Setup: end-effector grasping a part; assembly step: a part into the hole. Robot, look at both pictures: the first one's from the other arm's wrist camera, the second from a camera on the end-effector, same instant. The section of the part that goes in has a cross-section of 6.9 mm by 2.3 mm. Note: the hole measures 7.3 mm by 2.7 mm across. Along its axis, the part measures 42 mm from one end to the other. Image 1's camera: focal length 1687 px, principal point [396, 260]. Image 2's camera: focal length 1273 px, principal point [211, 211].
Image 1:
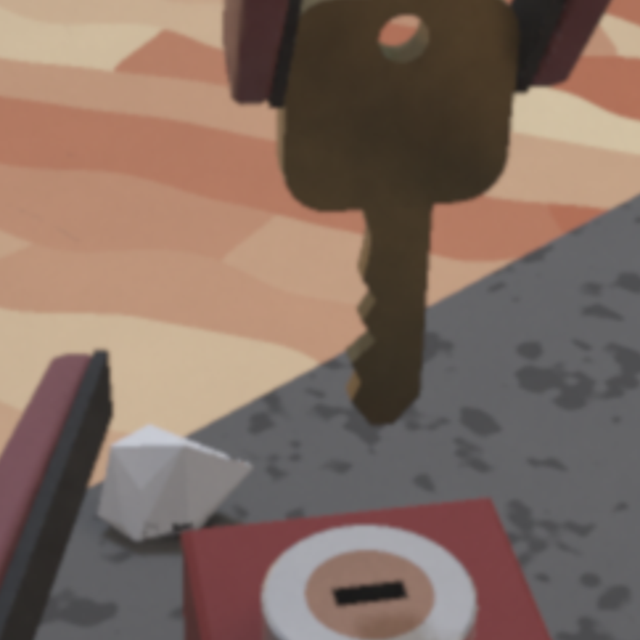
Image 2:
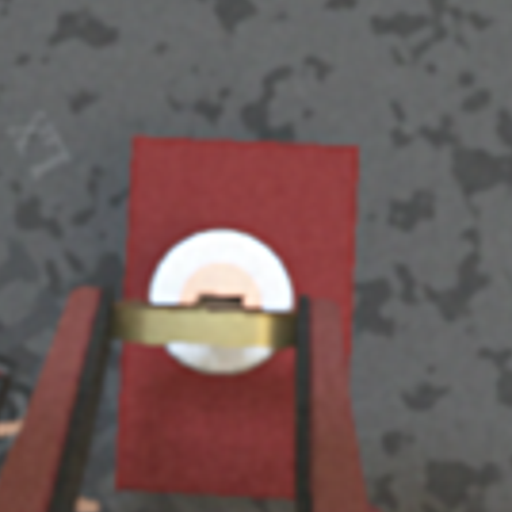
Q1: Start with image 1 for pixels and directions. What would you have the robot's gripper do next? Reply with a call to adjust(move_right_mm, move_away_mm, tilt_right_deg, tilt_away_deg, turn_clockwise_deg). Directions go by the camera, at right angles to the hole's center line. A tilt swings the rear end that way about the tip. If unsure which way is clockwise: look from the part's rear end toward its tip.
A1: adjust(0.0, 0.0, 0, 0, 0)

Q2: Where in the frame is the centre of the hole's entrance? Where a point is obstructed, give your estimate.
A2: [369, 593]

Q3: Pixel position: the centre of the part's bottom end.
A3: [379, 418]

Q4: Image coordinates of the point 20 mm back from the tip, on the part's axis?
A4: [389, 230]

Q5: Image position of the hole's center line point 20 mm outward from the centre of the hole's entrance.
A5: [379, 430]

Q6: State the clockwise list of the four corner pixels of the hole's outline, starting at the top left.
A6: [330, 588], [402, 580], [409, 598], [336, 607]

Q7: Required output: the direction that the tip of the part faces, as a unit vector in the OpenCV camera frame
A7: [-0.05, 0.85, 0.52]

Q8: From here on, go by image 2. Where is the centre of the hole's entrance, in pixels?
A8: [220, 302]

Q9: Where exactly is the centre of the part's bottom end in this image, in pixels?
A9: [216, 309]

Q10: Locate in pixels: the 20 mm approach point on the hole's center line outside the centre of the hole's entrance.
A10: [216, 308]

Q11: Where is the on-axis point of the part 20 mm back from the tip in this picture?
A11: [210, 316]

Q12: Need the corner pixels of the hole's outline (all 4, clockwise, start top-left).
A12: [196, 292], [245, 294], [244, 312], [196, 310]

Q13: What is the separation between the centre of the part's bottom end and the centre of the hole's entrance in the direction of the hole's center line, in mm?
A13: 21.4

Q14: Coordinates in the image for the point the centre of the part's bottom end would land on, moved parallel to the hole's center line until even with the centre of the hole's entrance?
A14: [220, 302]

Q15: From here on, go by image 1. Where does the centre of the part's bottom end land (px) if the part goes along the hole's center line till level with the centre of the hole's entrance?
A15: [369, 593]
